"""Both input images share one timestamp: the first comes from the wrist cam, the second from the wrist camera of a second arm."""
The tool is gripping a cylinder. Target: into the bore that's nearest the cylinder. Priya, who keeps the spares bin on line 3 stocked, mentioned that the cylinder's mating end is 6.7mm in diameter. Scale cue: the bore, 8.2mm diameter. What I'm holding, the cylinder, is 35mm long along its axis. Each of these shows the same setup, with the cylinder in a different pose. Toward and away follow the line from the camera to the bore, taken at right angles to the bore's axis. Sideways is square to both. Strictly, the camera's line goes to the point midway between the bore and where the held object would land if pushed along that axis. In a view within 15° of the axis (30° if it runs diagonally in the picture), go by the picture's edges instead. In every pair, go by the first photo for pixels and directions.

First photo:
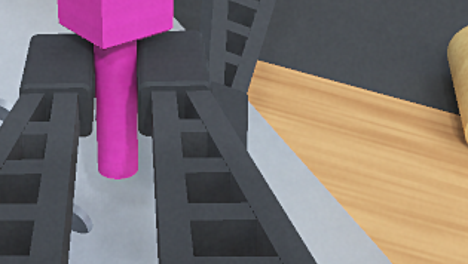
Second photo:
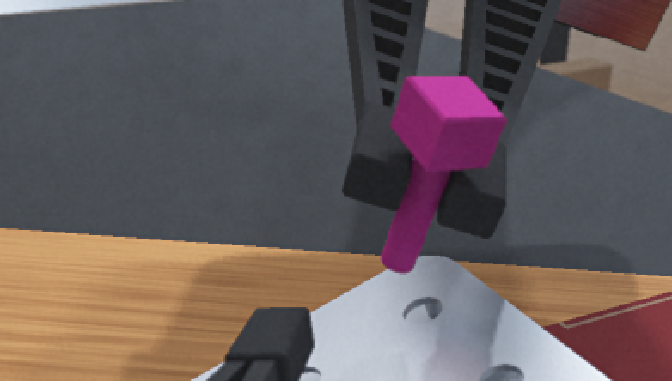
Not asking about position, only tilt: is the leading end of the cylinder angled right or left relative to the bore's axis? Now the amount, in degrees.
right, 30.6 deg
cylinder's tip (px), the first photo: (117,168)

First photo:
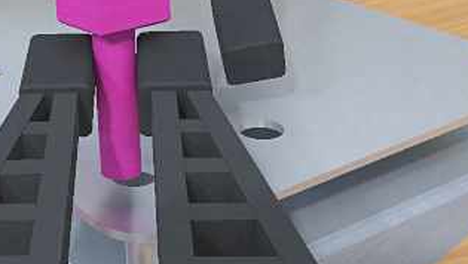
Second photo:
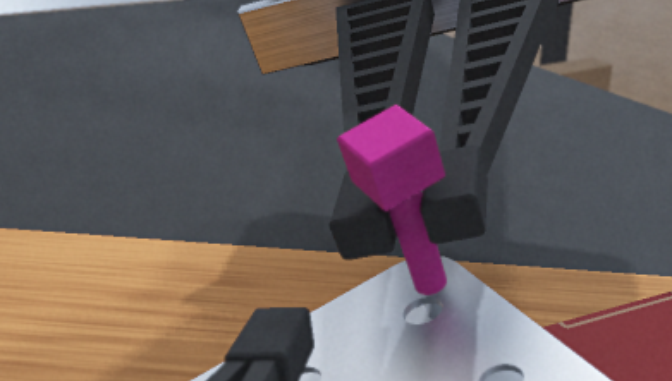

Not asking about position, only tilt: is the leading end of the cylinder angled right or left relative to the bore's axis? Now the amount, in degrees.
right, 1.3 deg

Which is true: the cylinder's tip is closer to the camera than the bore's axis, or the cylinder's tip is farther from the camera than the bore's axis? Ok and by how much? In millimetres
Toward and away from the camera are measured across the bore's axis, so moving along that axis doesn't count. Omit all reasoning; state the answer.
closer, 4 mm

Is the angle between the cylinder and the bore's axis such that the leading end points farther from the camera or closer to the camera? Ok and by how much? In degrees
closer, 5.3 deg
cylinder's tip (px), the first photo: (121,171)

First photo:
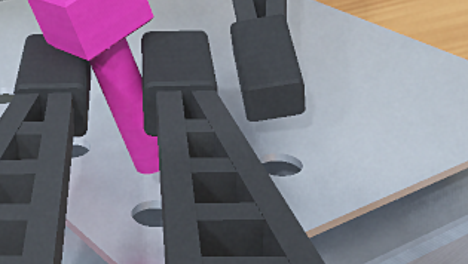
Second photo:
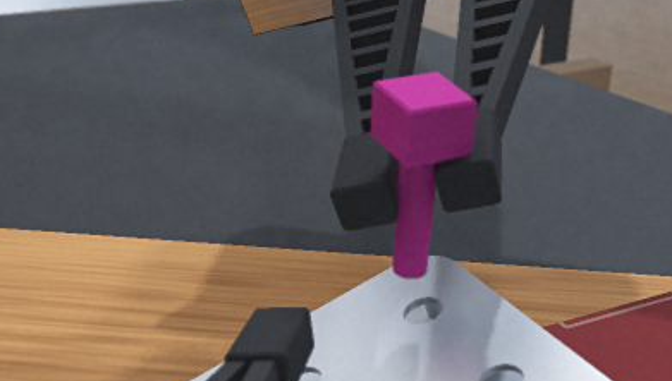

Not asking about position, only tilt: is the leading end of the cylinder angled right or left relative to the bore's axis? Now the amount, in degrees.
right, 19.0 deg

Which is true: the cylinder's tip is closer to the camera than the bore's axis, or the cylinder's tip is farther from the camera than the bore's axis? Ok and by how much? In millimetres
0 mm

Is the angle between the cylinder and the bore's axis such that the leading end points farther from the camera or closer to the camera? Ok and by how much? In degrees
farther, 3.5 deg
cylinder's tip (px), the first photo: (154,161)

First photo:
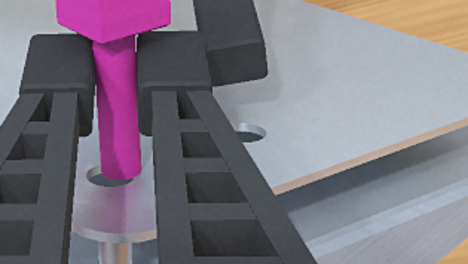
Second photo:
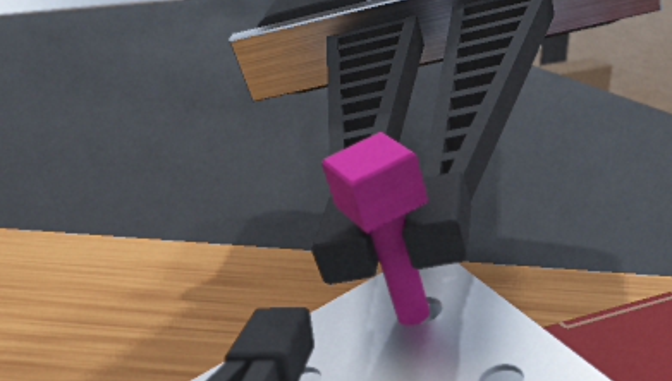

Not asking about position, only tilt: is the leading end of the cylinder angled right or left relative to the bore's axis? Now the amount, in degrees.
right, 1.9 deg

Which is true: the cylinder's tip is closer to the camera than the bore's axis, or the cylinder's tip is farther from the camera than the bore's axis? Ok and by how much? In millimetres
farther, 1 mm

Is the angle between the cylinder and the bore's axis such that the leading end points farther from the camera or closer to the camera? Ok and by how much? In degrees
farther, 1.0 deg
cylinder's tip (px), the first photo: (121,170)

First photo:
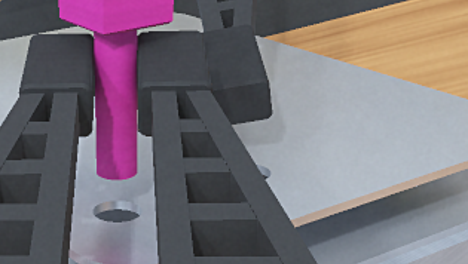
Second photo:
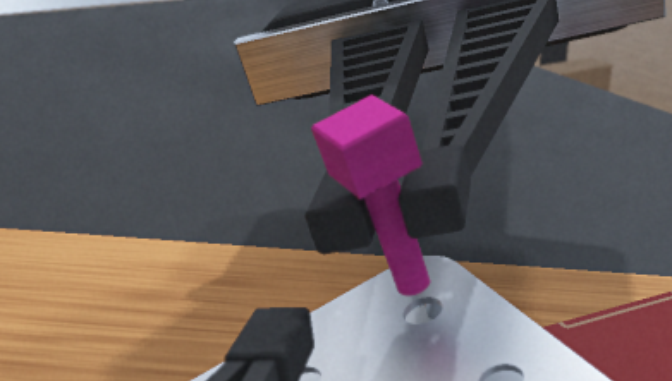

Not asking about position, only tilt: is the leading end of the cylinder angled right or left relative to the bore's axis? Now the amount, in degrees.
left, 0.3 deg

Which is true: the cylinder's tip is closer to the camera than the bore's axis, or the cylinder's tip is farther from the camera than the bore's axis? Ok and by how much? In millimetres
0 mm

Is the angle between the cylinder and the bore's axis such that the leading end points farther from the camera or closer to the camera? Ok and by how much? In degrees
0.0 deg
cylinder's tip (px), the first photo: (116,171)
